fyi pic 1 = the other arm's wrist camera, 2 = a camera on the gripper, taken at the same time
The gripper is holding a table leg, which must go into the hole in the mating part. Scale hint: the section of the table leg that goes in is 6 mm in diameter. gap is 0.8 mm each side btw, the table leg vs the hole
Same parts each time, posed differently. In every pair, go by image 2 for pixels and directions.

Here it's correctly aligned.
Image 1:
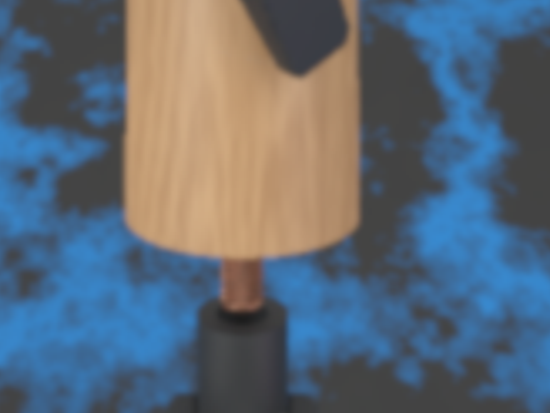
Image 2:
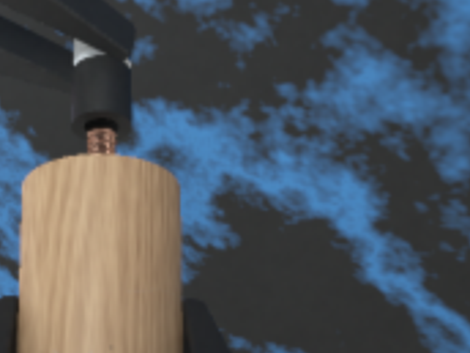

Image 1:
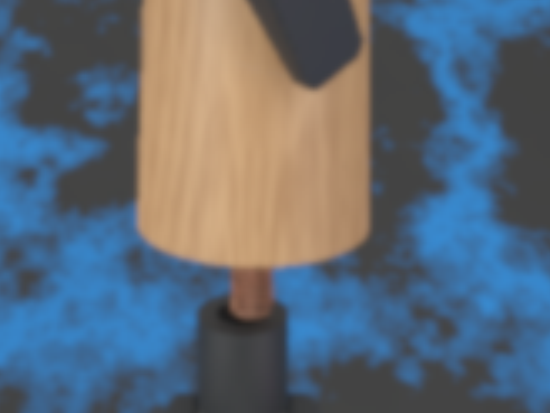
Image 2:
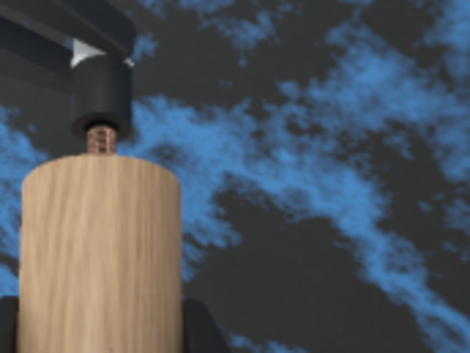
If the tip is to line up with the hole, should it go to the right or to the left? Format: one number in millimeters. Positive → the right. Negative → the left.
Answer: -0.1
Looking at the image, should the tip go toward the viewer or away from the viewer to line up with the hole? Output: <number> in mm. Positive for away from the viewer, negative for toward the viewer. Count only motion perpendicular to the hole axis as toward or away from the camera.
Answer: -1.6
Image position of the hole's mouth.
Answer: (101, 128)
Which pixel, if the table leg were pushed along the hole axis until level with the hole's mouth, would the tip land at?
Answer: (102, 132)

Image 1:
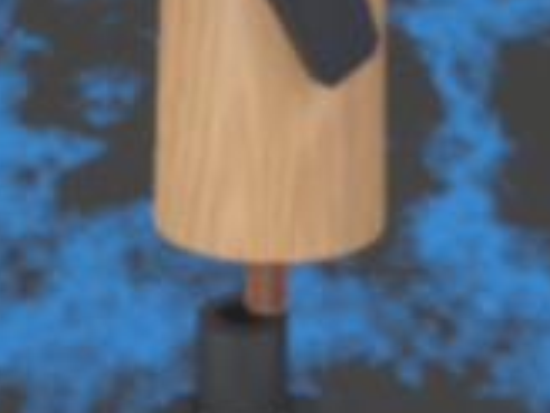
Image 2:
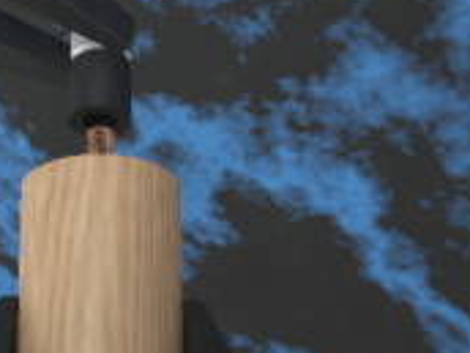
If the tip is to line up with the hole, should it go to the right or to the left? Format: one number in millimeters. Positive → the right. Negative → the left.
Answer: -0.1
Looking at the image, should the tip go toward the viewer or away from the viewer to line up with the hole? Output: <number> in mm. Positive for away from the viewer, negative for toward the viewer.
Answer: -4.0
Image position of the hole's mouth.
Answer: (100, 122)
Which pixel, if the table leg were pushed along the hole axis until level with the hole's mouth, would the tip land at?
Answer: (100, 132)

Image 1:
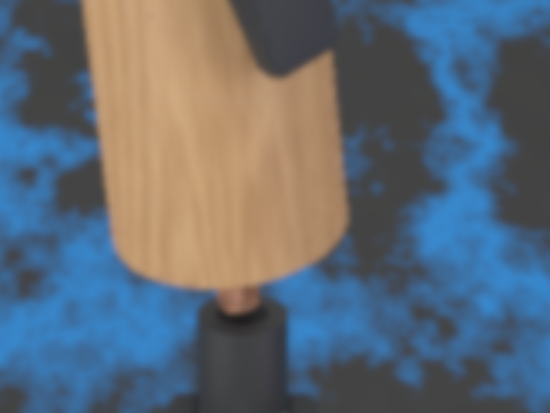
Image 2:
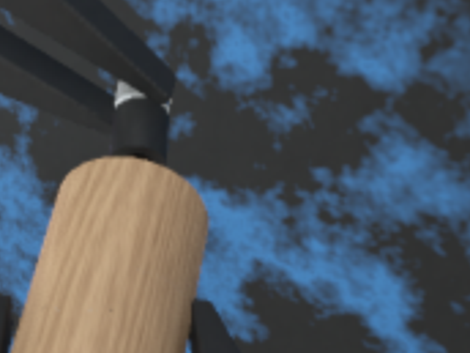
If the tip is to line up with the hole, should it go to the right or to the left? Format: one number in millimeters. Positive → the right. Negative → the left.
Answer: -1.3
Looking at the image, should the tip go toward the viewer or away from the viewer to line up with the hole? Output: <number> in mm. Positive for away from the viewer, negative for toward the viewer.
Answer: -0.1
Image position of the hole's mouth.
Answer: (137, 164)
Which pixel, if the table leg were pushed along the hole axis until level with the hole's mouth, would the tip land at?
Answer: (142, 165)

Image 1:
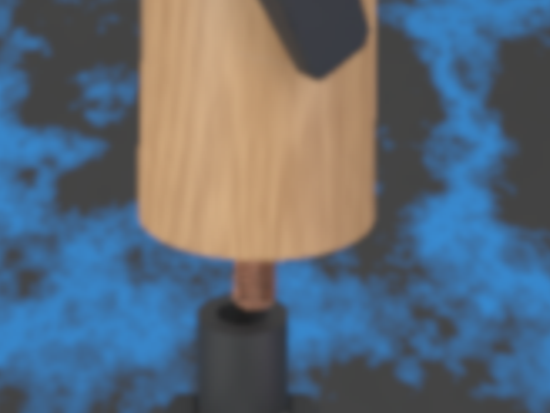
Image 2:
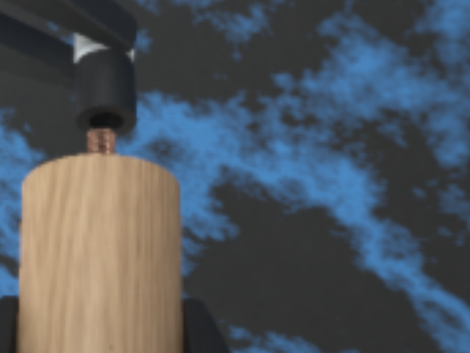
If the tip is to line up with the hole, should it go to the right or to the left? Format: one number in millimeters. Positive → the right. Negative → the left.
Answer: 1.1
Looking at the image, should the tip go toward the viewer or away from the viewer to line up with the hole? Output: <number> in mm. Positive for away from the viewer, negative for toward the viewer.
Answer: -1.3
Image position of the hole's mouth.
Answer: (106, 121)
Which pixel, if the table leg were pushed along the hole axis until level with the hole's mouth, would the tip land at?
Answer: (101, 125)

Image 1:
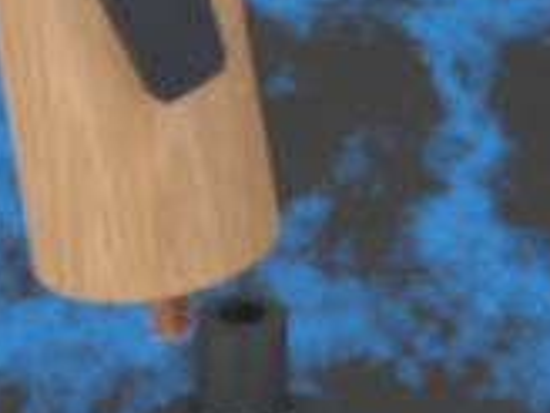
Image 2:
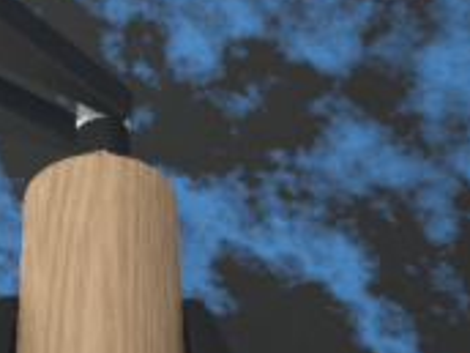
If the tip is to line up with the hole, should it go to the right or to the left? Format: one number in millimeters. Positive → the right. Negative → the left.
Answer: 0.6
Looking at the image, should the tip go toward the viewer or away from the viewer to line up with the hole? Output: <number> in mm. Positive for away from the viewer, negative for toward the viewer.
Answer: 10.9
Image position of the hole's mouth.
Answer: (102, 183)
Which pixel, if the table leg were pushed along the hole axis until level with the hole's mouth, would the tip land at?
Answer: (100, 156)
